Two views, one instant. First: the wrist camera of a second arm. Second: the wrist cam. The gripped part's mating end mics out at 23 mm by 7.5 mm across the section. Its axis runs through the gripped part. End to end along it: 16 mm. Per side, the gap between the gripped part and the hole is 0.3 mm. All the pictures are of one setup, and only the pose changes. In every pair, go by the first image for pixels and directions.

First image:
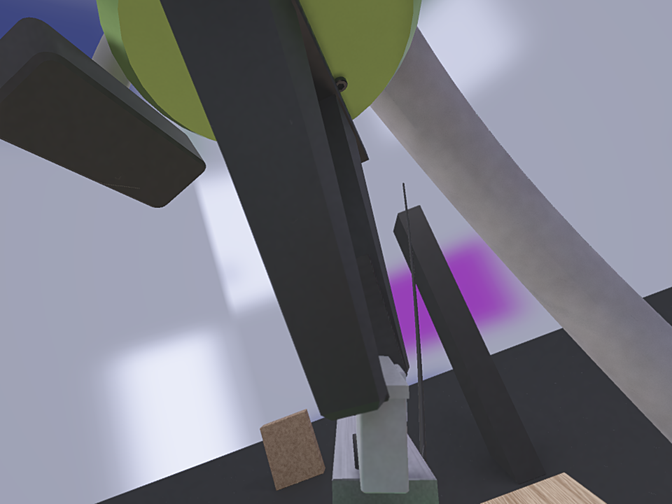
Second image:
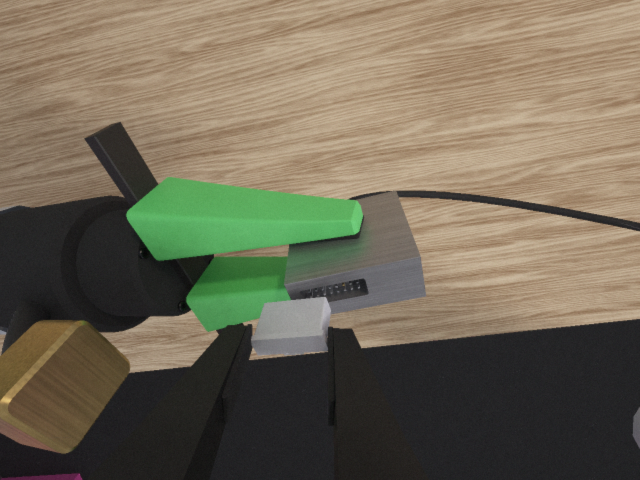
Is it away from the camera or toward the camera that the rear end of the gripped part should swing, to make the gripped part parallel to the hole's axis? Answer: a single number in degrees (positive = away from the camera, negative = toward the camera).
6.9
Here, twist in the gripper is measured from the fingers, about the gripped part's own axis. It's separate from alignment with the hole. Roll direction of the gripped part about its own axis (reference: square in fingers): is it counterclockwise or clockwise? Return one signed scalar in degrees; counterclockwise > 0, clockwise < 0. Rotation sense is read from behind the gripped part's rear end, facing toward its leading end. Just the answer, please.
16.8
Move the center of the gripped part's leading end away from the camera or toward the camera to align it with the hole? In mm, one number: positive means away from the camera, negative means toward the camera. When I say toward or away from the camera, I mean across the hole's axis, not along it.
13.5
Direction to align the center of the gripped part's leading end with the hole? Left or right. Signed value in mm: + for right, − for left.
-1.4
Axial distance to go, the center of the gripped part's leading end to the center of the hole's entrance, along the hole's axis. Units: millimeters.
2.8 mm

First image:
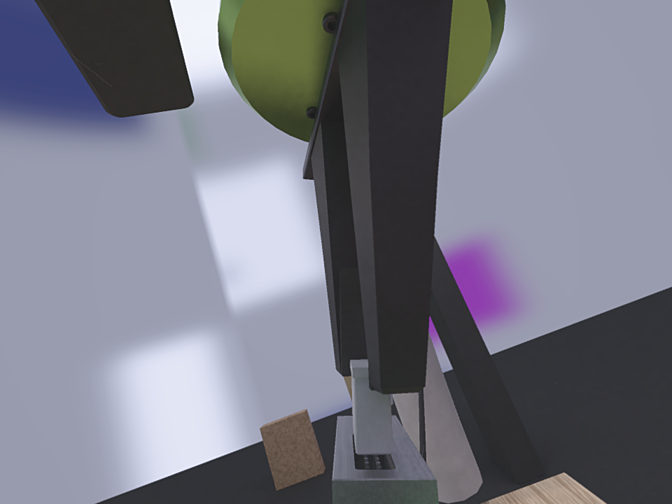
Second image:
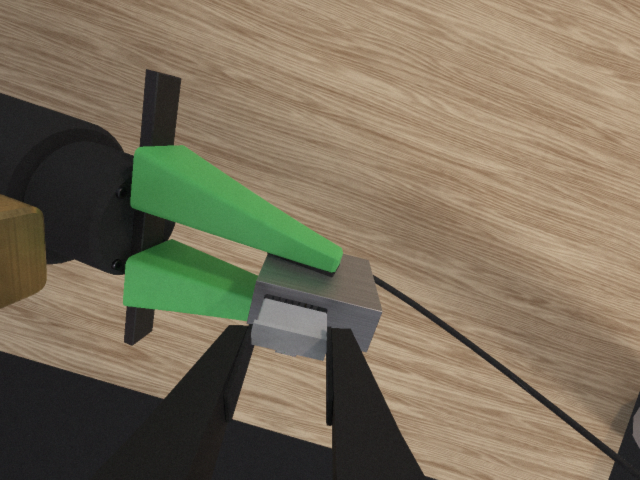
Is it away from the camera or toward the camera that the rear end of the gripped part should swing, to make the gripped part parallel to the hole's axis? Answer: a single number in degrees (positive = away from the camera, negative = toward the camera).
-0.4
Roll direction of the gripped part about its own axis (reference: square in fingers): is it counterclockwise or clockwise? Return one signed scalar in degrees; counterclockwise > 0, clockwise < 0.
-13.6
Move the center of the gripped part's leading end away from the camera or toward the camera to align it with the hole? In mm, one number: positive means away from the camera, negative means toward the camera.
0.0
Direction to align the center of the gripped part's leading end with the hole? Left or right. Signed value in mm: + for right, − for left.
0.0
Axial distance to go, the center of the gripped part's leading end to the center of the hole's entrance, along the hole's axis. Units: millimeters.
2.4 mm
